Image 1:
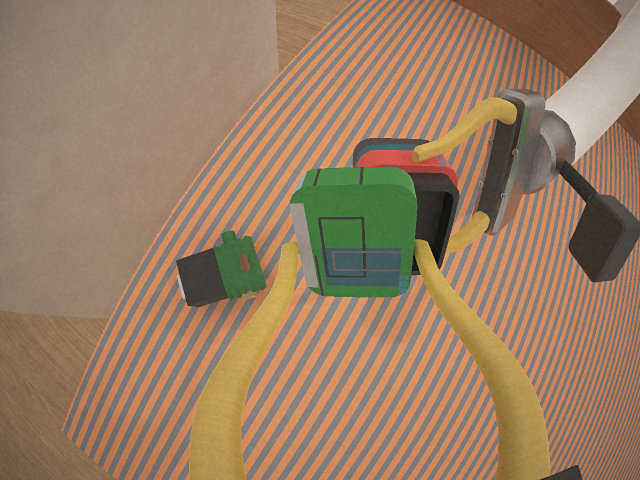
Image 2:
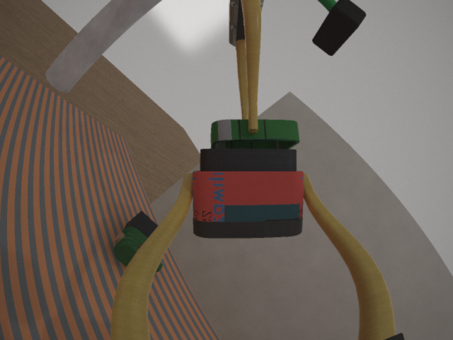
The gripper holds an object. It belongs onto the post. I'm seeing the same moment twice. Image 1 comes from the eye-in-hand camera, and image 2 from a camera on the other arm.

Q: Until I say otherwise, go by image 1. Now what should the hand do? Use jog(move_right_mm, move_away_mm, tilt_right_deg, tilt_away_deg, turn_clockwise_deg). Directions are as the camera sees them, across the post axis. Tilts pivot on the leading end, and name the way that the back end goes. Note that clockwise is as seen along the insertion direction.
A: jog(22.3, 14.0, 8, 0, 5)

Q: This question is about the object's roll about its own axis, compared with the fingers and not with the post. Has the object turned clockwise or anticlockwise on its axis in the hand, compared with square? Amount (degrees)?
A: Anticlockwise, 5°
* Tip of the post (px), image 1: (411,234)
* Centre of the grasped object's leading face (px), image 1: (357,228)
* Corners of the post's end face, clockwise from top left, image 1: (372,184), (462,185), (439,274), (365,276)
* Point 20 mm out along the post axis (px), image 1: (421,264)
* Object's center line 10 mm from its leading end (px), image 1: (355,244)
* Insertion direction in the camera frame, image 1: [0.01, -0.61, 0.79]
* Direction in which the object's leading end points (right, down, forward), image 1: [0.14, -0.64, 0.75]
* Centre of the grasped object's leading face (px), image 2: (253,148)
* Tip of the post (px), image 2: (246,151)
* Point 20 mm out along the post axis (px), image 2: (246,118)
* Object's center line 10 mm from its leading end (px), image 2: (252,134)
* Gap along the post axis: 4 mm
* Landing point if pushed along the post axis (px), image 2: (253,153)
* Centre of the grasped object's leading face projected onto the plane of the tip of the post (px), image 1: (356,223)
